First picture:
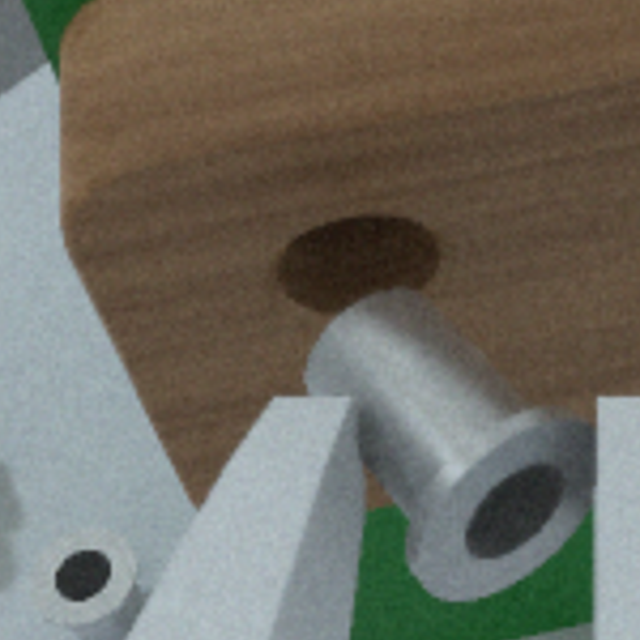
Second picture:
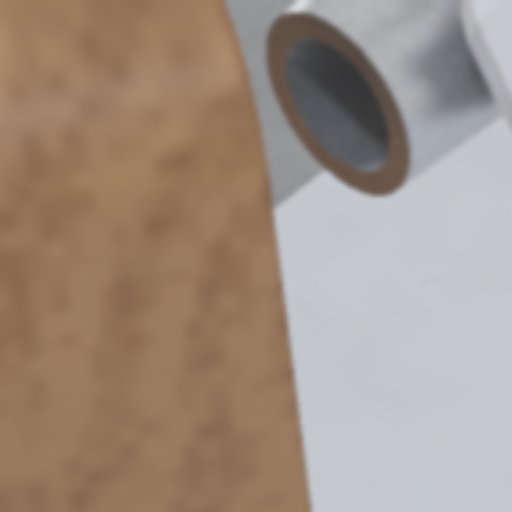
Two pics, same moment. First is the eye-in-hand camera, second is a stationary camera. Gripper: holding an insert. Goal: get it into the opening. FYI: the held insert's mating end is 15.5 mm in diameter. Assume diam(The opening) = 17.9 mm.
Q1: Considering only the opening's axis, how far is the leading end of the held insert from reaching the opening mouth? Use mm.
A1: 12 mm
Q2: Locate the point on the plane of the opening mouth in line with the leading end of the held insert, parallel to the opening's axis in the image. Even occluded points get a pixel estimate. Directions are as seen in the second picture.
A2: (180, 141)
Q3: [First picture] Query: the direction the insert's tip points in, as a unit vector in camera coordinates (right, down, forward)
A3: [-0.60, -0.52, 0.60]
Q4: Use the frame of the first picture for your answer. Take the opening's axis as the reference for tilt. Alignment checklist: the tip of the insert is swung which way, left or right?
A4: left
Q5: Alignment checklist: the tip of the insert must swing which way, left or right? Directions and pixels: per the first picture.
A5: right
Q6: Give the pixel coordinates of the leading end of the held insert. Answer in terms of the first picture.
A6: (373, 352)
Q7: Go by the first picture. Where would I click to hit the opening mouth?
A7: (361, 277)
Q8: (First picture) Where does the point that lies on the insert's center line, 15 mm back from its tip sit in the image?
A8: (454, 442)
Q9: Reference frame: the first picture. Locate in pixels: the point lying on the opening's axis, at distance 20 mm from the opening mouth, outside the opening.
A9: (388, 434)
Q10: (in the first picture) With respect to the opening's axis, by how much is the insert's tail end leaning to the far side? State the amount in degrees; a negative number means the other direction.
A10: -10
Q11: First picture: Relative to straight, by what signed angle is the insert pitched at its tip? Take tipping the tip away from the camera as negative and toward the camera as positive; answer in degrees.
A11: -10°
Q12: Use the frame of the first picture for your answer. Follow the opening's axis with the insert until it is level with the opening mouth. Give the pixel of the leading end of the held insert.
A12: (358, 258)
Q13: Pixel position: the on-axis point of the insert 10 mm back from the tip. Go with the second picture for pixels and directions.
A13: (431, 40)
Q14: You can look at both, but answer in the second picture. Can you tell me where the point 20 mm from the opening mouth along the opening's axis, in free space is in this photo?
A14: (439, 124)
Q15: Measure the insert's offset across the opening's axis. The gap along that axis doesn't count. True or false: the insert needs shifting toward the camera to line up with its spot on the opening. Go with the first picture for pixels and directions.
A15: False
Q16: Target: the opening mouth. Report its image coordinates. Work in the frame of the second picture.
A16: (186, 183)
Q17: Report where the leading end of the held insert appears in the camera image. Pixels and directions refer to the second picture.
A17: (337, 105)
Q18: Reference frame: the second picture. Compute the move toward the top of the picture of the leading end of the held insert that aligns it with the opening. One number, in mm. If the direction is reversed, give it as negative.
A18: -3
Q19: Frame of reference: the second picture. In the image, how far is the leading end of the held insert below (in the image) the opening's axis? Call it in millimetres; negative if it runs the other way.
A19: -3
